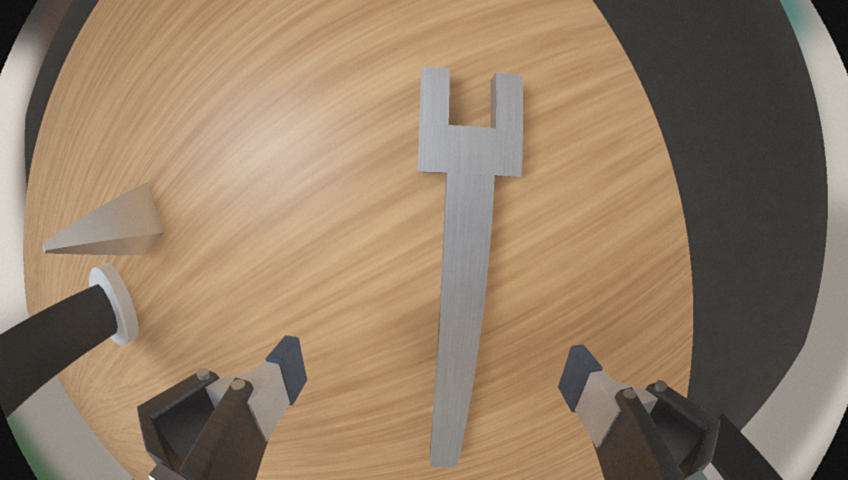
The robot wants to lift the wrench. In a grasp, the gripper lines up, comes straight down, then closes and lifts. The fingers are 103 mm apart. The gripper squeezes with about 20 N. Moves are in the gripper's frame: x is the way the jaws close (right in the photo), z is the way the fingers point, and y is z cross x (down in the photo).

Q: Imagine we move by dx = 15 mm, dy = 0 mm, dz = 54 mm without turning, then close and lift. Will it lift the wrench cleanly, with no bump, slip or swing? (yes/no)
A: yes

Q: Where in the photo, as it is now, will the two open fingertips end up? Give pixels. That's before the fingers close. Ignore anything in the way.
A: (367, 306) and (549, 309)

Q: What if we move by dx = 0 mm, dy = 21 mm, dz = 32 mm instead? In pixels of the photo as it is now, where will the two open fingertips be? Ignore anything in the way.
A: (333, 357) and (529, 363)

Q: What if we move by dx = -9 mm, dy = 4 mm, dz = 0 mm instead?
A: (286, 364) and (542, 377)

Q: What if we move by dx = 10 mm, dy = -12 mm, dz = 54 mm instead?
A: (357, 286) and (545, 291)

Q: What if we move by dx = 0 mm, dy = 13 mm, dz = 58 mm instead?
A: (344, 320) and (519, 326)

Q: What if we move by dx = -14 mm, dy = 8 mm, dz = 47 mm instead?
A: (314, 319) and (502, 329)

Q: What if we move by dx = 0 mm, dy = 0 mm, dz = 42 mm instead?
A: (334, 312) and (532, 319)

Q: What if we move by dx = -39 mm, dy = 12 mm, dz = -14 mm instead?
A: (218, 382) and (469, 421)

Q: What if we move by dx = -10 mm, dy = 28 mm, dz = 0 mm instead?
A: (294, 403) and (525, 416)
